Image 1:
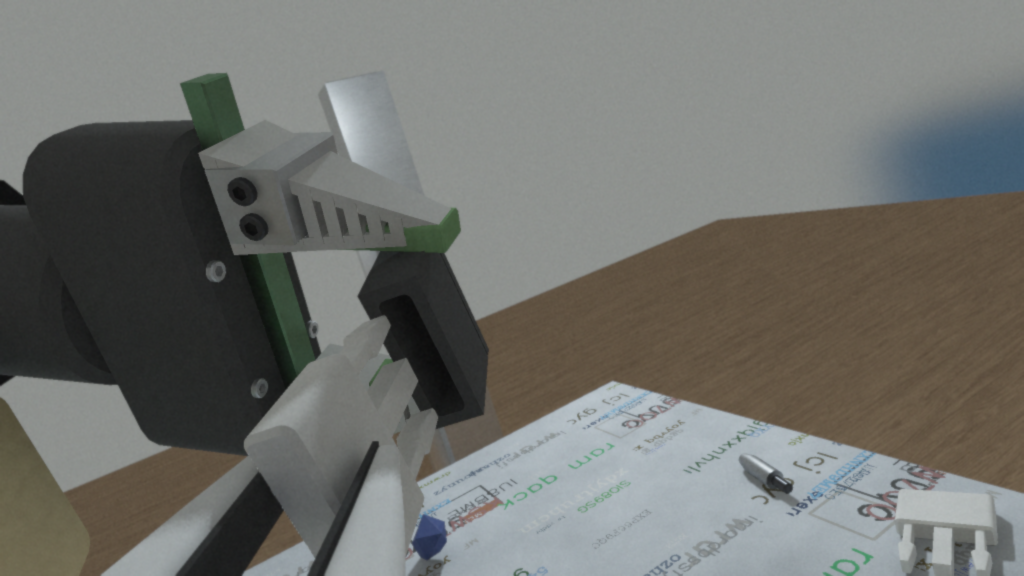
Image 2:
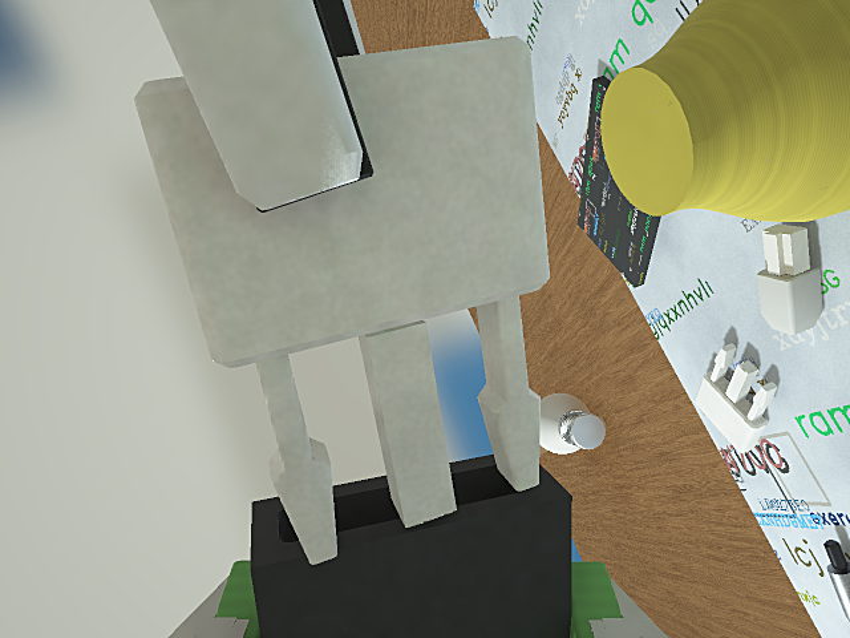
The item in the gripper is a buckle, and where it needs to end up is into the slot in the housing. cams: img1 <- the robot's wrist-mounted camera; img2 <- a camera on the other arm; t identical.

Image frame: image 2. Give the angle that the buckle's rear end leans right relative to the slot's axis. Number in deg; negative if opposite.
-6
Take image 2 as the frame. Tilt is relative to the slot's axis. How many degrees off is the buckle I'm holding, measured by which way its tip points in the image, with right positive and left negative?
6°
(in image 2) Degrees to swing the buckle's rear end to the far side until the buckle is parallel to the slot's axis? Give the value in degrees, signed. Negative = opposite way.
4
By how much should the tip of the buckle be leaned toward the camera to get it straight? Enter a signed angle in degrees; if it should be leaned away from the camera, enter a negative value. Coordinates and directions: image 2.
4°
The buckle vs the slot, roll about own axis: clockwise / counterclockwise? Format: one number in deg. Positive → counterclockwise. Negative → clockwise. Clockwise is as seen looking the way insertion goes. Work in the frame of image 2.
2
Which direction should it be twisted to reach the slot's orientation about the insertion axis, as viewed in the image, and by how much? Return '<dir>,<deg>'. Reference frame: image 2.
clockwise,2
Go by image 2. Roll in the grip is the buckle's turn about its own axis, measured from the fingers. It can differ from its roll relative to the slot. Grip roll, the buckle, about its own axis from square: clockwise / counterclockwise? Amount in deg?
counterclockwise, 23 degrees
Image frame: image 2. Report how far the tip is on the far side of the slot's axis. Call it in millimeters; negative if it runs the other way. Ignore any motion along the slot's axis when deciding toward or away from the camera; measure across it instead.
-5.0
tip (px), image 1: (401, 372)
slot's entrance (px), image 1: (423, 358)
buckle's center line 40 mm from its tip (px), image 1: (333, 500)
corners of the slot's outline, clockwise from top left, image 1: (376, 303), (408, 292), (467, 408), (437, 417)
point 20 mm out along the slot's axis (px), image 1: (409, 417)
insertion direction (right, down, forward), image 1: [0.01, -0.44, 0.90]
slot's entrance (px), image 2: (408, 498)
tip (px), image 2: (423, 507)
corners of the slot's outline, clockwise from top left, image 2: (276, 509), (513, 461), (538, 488), (278, 545)
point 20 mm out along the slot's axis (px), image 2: (396, 338)
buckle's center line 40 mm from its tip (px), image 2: (354, 131)
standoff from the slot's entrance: 1.7 mm
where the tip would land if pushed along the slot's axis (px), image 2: (424, 521)
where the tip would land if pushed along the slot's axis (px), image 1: (402, 367)
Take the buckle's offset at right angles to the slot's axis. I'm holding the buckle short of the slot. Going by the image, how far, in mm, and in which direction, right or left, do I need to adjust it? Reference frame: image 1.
3.8 mm, right
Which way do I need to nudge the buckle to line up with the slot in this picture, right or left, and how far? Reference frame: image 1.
Right, 3.8 mm
